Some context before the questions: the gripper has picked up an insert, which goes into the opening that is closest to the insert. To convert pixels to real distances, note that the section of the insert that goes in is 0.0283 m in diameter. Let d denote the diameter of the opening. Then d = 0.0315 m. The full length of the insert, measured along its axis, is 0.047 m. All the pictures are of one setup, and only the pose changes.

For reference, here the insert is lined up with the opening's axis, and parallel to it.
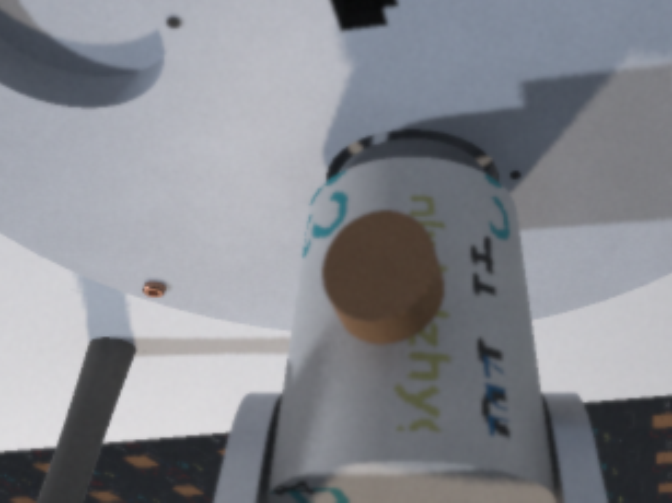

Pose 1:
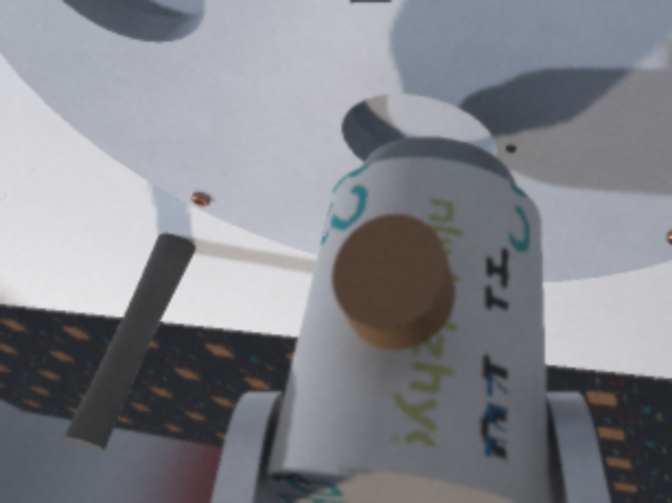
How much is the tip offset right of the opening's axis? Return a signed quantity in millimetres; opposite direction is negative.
+5

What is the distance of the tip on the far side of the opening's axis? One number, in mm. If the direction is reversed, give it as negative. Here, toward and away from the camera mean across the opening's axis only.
-8

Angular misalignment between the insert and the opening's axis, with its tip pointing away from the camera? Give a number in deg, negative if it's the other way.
+1.3

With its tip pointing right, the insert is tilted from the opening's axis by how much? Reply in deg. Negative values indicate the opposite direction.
-3.8

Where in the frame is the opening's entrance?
(417, 143)

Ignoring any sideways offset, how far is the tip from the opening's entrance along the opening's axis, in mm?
11 mm

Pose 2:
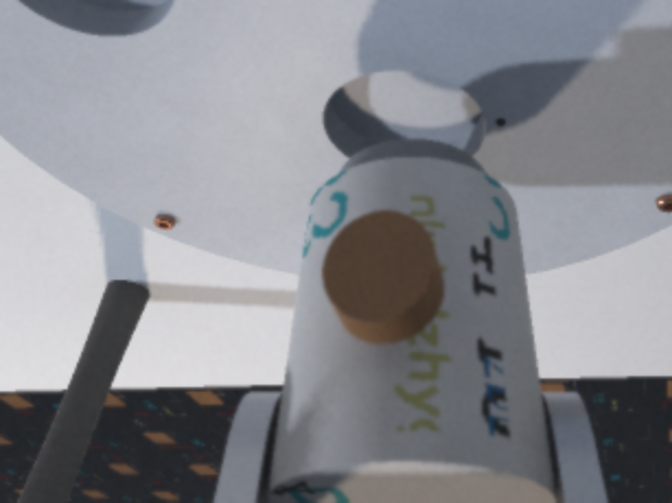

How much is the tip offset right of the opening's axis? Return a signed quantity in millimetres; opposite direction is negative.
+3

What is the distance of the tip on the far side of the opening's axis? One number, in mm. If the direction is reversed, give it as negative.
+2

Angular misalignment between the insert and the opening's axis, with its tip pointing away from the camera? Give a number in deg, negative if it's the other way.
+0.3

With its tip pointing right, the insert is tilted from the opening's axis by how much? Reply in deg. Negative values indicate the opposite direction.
-3.6

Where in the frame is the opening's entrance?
(403, 127)

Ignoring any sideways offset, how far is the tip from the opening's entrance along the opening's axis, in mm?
11 mm
